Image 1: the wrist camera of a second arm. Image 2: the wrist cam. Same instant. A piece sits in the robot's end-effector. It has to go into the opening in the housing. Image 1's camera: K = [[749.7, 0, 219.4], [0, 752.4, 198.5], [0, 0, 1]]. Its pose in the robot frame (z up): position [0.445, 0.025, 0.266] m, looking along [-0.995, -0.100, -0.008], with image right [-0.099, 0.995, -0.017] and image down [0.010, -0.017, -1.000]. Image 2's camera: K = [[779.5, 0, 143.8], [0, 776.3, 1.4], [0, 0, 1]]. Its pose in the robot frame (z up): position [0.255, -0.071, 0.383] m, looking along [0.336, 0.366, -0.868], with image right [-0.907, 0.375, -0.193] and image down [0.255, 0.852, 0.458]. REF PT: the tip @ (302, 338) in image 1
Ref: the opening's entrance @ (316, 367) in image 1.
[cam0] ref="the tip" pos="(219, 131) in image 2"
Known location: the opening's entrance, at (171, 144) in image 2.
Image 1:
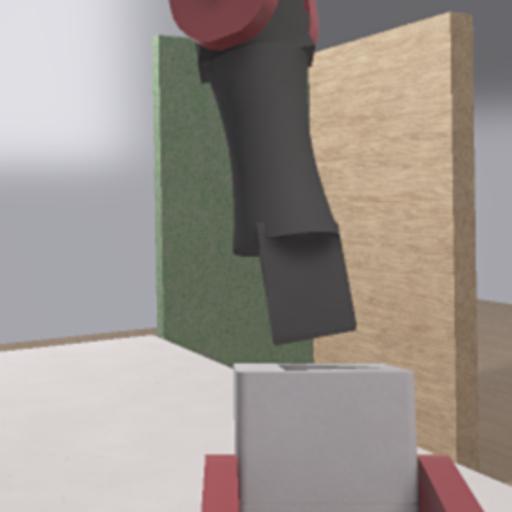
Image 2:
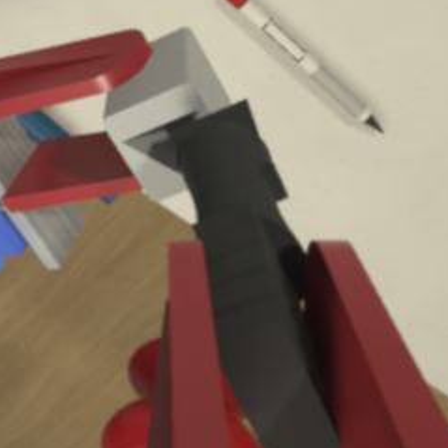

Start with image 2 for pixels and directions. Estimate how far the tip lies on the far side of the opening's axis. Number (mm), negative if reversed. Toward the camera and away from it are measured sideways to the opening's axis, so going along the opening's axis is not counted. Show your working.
Image 2: tip at (219, 131), opening at (171, 144)
Image 1: tip at (302, 338), opening at (316, 367)
Let g be the gap along the axis, d the offset away from image 2's camera, and s the offset to the right in image 2
s ≈ 11.2 mm
In image 2 it looks -3.0 mm out along the axis: 0.57 g + 0.82 d - 0.04 s = -3.0
In image 1 it looks 5.1 mm out along the axis: 1.0 g - 0.02 d + 0.05 s = 5.1
Solving: g = 4.4 mm, d = -6.2 mm
Final answer: -6.2

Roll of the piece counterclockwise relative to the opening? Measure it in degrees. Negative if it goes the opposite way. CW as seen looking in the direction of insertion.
-3

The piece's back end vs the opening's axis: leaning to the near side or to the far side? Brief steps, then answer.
If it were straight, the piece would be seen about 34° from end-on
It's seen about 24° from end-on
Its back end leans 34 - 24 = 10° to the near side, so its tip points to the far side
Final answer: near side
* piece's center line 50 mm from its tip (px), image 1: (260, 88)
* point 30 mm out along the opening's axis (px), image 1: (312, 188)
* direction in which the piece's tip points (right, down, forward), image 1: [0.14, 0.95, -0.27]
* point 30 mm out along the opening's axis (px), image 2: (171, 229)
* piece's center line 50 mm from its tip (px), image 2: (246, 254)
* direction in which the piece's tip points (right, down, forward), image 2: [0.00, -0.24, 0.97]
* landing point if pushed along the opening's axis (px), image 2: (218, 121)
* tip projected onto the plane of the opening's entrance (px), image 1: (302, 363)

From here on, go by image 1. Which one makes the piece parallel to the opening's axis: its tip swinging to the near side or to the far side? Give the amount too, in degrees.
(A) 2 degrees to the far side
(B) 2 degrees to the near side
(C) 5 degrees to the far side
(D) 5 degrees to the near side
C

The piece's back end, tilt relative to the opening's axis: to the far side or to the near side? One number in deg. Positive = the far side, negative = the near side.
5
